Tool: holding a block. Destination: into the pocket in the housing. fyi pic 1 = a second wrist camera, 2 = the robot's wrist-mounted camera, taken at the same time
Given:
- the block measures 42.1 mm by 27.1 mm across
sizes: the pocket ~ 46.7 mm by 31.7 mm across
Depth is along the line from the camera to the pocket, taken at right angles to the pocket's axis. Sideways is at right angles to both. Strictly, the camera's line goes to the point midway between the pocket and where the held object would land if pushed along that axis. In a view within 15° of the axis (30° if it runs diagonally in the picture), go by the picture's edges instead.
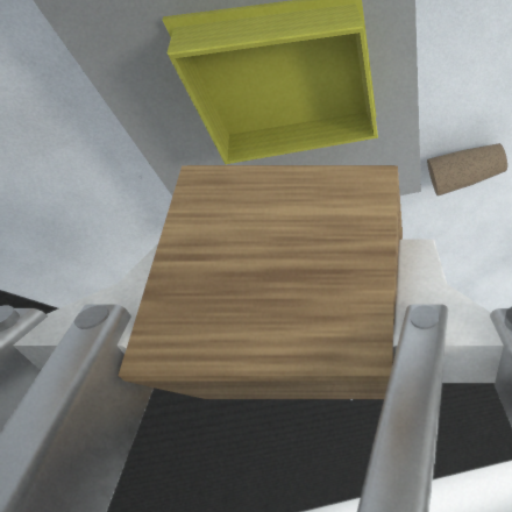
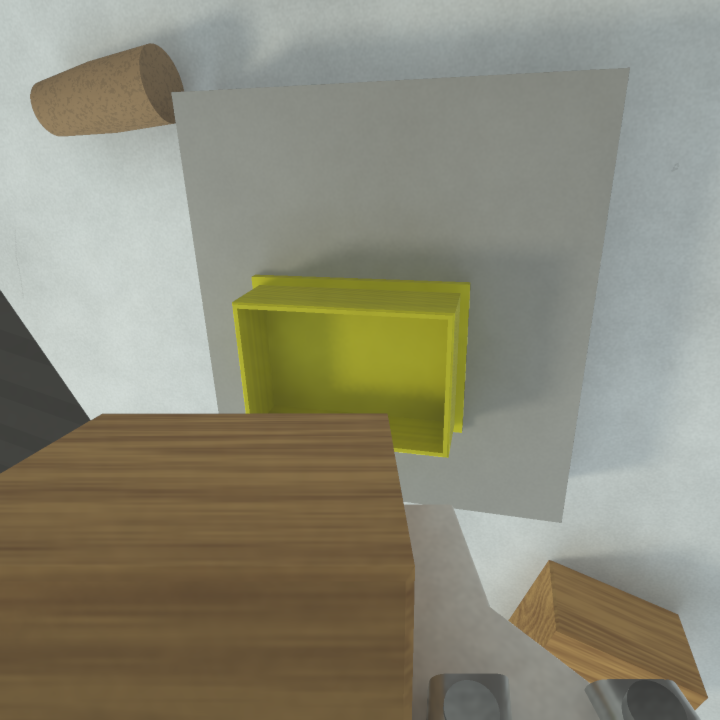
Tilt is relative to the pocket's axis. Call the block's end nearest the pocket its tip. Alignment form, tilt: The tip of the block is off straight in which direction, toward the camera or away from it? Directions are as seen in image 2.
The tip is off straight by 18.2° away from the camera.
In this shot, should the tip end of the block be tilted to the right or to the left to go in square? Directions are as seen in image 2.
It should be tilted to the right.
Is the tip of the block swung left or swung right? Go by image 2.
It's swung left.
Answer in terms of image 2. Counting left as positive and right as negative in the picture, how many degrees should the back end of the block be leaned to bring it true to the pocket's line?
5.0°
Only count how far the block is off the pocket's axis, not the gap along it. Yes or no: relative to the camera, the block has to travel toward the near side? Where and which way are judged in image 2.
Yes
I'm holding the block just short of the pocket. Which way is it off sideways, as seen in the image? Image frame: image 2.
Left.
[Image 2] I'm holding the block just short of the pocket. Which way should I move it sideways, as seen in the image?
Right.
